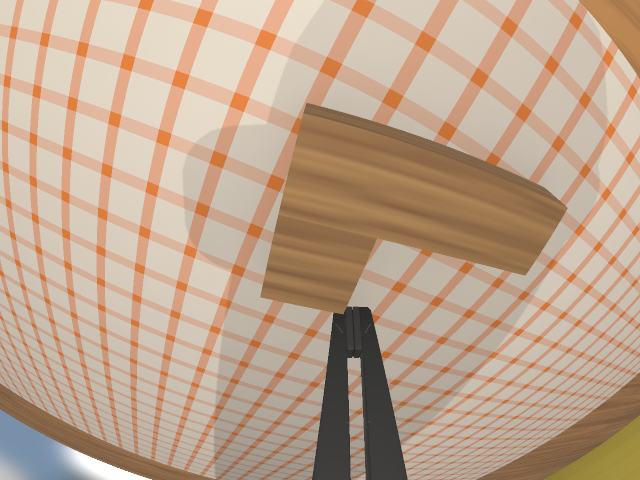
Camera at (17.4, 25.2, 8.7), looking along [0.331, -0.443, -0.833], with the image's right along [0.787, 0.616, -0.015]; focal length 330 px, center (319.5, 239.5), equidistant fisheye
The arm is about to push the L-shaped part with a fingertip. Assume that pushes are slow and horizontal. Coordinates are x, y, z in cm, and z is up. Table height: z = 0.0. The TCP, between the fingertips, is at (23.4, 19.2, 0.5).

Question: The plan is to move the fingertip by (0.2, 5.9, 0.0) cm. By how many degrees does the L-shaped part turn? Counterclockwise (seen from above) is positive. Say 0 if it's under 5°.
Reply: 25
